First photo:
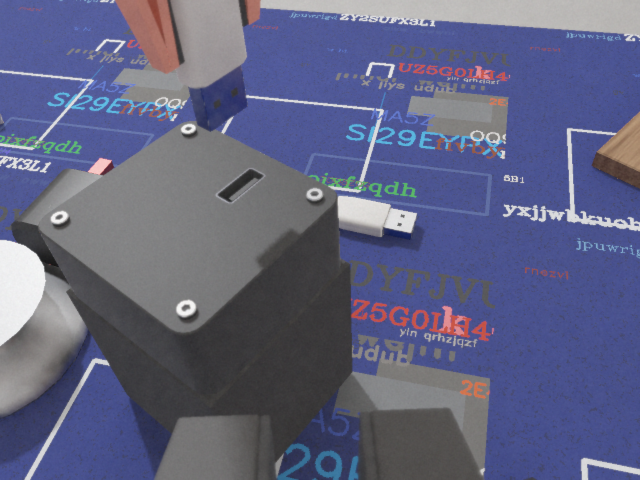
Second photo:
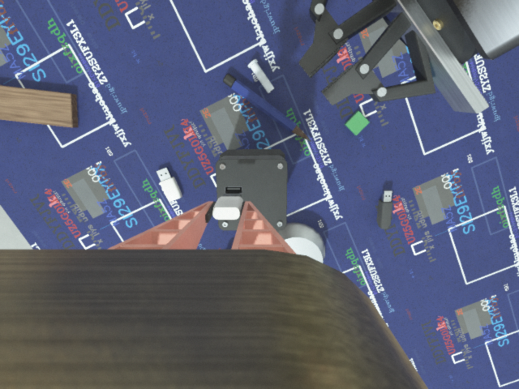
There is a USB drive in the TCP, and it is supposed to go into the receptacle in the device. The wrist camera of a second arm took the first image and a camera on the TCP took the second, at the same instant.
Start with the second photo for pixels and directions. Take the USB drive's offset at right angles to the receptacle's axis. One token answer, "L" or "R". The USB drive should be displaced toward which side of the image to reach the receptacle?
L
